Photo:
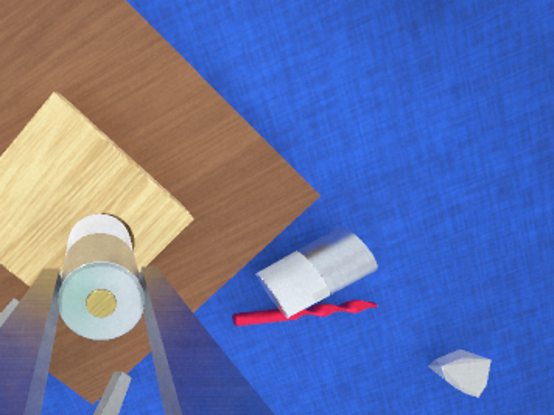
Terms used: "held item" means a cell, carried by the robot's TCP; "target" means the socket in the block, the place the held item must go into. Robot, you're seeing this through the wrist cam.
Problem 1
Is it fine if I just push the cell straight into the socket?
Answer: No. Shift the cell 1.9 mm right and 0.8 mm away from the camera. Then guide it straight in.
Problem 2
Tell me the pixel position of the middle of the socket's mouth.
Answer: x=102, y=243
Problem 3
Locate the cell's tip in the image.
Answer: x=99, y=243
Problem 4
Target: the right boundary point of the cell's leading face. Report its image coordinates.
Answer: x=130, y=242
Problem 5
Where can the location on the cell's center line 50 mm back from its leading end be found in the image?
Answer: x=100, y=288
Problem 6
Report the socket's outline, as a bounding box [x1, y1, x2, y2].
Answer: [71, 213, 134, 272]
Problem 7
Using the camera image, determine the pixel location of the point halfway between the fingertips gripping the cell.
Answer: x=100, y=283
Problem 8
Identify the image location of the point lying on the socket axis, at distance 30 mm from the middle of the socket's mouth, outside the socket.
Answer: x=103, y=267
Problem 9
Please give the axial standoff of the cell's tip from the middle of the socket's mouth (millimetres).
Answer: 1.5 mm
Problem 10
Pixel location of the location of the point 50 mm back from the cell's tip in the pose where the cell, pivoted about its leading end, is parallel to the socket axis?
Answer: x=99, y=288
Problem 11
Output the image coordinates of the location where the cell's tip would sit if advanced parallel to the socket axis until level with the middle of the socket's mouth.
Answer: x=99, y=242
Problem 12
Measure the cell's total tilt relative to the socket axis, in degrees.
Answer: 0.6°
